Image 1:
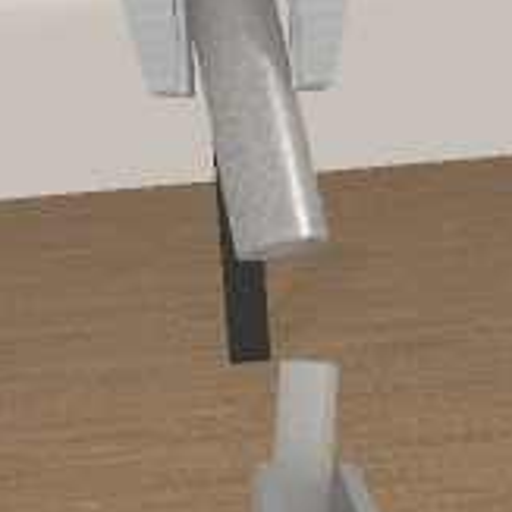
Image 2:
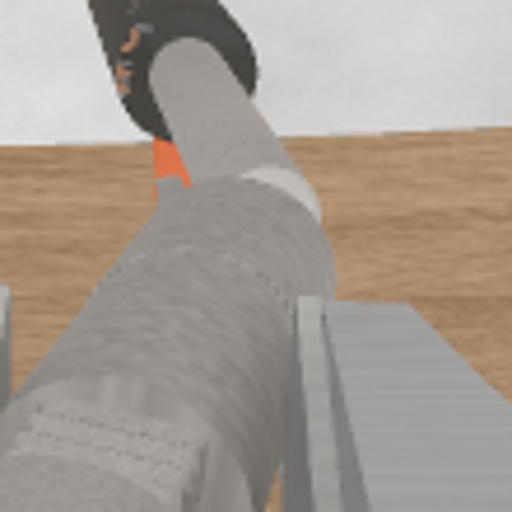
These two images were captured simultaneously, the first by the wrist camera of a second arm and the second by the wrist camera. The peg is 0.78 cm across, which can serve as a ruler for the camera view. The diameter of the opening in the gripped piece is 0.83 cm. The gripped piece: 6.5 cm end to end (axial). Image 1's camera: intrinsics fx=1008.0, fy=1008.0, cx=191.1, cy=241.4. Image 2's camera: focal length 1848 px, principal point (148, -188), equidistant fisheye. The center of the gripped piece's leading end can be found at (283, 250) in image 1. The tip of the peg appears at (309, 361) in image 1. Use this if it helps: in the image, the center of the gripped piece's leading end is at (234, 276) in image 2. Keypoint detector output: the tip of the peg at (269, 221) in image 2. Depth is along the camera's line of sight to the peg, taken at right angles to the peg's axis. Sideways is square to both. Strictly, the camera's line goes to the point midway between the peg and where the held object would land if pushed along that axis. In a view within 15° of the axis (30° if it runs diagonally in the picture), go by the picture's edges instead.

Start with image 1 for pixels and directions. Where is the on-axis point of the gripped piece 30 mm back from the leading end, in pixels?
(240, 46)
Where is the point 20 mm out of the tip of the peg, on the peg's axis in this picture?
(317, 214)
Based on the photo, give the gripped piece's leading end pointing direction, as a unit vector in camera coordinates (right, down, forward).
[0.19, 0.97, -0.18]
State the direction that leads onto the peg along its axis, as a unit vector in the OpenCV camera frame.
[-0.08, 0.99, -0.14]
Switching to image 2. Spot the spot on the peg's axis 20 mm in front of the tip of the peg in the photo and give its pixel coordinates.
(316, 306)
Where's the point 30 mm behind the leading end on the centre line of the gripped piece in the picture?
(148, 439)
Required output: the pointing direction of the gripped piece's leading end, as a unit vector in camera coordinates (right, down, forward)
[0.18, -0.02, 0.98]
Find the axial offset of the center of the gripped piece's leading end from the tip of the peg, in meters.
0.015 m
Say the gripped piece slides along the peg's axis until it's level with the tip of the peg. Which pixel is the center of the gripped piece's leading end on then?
(207, 215)
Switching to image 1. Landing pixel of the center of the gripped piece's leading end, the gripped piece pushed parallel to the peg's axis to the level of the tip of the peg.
(276, 359)
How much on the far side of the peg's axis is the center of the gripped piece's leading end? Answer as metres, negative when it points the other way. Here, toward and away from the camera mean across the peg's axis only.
0.000
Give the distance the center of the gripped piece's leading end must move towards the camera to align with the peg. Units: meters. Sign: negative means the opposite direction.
0.000
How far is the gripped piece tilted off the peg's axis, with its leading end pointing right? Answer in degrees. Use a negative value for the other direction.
15
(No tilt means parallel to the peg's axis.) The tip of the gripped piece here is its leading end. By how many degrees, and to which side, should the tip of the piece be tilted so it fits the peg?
15° to the left
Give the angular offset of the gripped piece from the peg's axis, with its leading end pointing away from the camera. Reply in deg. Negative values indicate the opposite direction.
-1
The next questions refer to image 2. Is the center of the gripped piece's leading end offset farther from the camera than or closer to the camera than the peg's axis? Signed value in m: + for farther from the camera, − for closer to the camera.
-0.002
